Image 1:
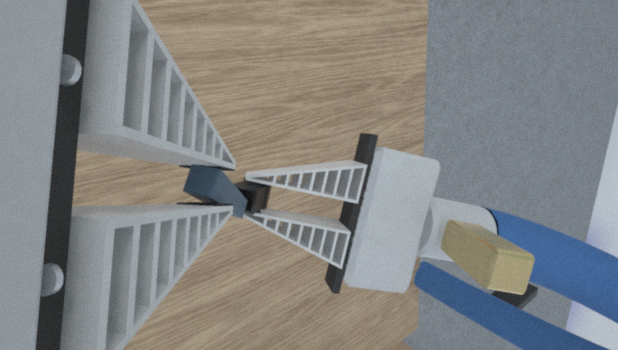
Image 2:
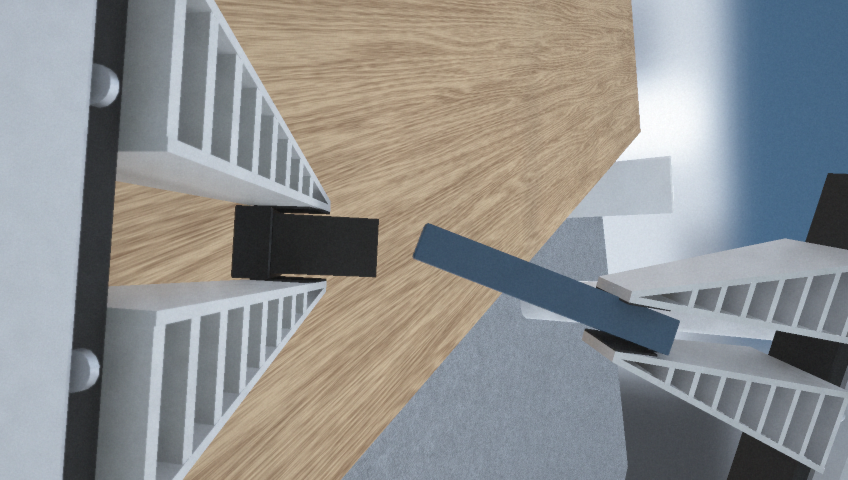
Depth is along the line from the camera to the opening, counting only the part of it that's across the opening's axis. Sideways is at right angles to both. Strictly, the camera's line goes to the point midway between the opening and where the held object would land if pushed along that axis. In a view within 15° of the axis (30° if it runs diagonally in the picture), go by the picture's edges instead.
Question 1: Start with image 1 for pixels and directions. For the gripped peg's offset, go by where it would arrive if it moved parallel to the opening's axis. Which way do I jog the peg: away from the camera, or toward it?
toward
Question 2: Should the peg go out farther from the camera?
No
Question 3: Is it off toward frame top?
No
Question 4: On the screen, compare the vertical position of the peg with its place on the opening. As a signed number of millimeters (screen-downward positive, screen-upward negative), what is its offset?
+2.2 mm
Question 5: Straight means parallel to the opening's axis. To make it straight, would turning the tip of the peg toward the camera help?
Yes
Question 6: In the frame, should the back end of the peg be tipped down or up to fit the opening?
down
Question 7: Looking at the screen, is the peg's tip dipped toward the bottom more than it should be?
Yes
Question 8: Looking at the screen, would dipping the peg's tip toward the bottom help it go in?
No
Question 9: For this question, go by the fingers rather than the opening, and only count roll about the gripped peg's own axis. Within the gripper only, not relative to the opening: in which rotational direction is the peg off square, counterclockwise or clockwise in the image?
Clockwise
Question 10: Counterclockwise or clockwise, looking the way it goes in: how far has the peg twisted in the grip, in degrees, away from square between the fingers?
clockwise, 12 degrees
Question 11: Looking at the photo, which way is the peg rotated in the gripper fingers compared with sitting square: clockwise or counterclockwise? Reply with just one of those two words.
clockwise
